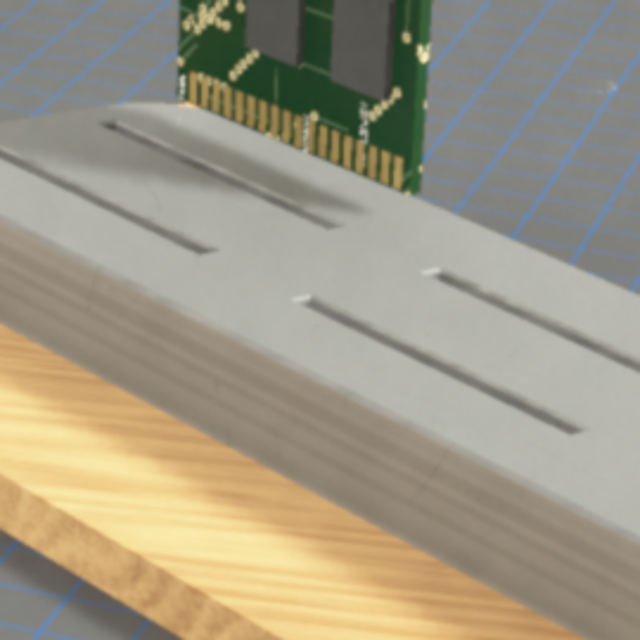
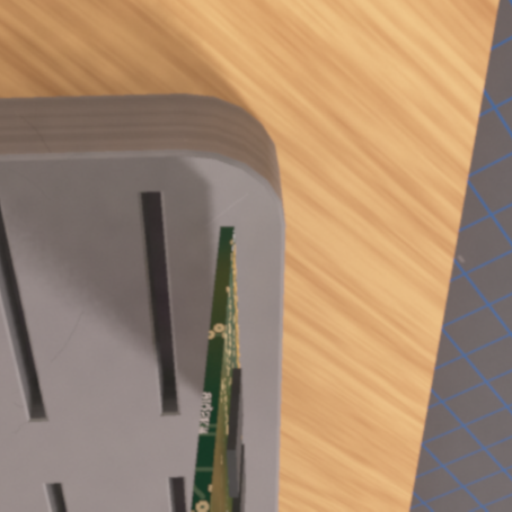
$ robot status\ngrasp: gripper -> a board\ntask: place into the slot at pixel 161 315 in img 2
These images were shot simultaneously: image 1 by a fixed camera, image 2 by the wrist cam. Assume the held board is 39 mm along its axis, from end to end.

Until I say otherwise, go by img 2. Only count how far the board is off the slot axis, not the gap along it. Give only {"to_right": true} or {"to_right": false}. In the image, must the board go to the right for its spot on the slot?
{"to_right": false}

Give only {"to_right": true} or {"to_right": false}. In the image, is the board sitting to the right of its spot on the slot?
{"to_right": true}

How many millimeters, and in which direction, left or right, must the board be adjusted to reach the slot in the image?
8.9 mm, left

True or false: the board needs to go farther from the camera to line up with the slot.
False

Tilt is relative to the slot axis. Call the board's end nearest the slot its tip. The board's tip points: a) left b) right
b
